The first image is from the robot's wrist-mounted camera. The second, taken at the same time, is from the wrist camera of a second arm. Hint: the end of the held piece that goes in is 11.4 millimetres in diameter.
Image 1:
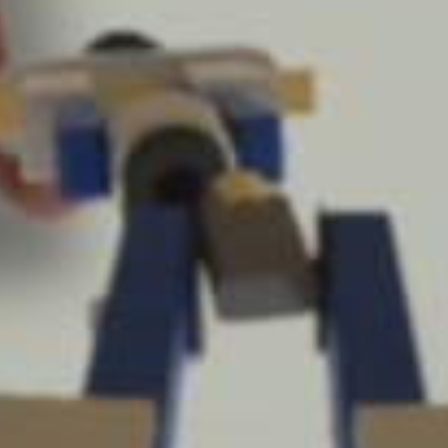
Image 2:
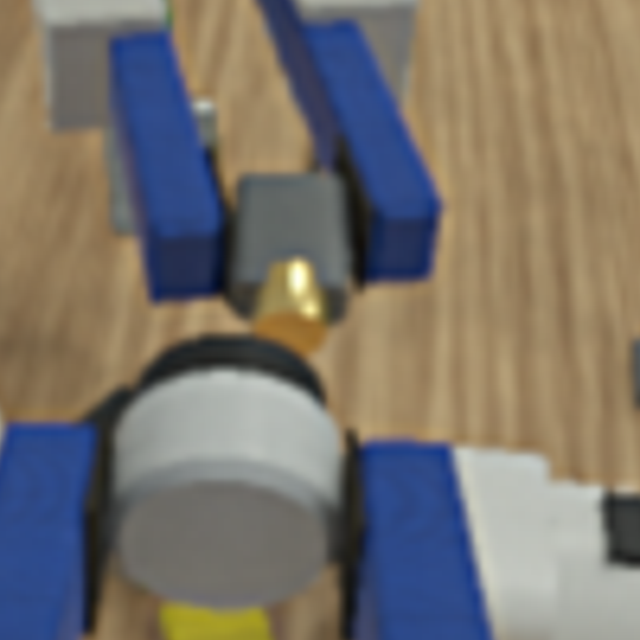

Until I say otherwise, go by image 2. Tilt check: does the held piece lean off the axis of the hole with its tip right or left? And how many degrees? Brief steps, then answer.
Tip at (289, 335)
30 mm back along its center line: (289, 194)
If it were straight, that would be at (289, 209)
The difference has a component of 0.1 px left
At about 6.25 px/mm, that's 0.1 / 6.25 = 0.0 mm
Its rear end leans asin(0.0 / 30) = 0° that way
So: 0°
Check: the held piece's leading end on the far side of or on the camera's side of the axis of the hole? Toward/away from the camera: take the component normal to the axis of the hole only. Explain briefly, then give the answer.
Image 2: tip at (289, 335), hole at (230, 400)
Image 1: tip at (237, 195), hole at (178, 190)
Let g be the gap along the axis, d the offset away from image 2's camera, and s the offset to the right in image 2
s ≈ 7.8 mm
In image 2 it looks 9.9 mm out along the axis: 0.71 g - 0.7 d + 0.02 s = 9.9
In image 1 it looks 3.7 mm out along the axis: 0.48 g - 0.85 d + 0.2 s = 3.7
Solving: g = 25.4 mm, d = 11.8 mm
So: Far side
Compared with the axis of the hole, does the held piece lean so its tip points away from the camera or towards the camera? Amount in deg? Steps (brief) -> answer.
Tip at (289, 335)
30 mm back along its center line: (289, 194)
If it were straight, that would be at (289, 209)
The difference has a component of 15.1 px towards the camera
At about 4.97 px/mm, that's 15.1 / 4.97 = 3.0 mm
Its rear end leans asin(3.0 / 30) = 6° that way, so its tip points away from the camera
So: Away, 6°
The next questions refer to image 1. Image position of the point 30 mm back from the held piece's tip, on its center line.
(267, 298)
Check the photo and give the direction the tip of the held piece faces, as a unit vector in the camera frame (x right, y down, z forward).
[-0.15, -0.53, 0.83]
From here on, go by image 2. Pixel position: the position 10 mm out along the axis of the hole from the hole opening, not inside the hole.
(232, 347)
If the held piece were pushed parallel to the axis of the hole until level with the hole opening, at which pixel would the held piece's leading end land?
(289, 466)
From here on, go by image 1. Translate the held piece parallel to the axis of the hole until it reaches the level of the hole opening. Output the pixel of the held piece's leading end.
(216, 137)
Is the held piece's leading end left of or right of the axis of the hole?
Right
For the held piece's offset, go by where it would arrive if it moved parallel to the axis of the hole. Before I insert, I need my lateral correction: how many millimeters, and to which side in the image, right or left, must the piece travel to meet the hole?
10.9 mm, left
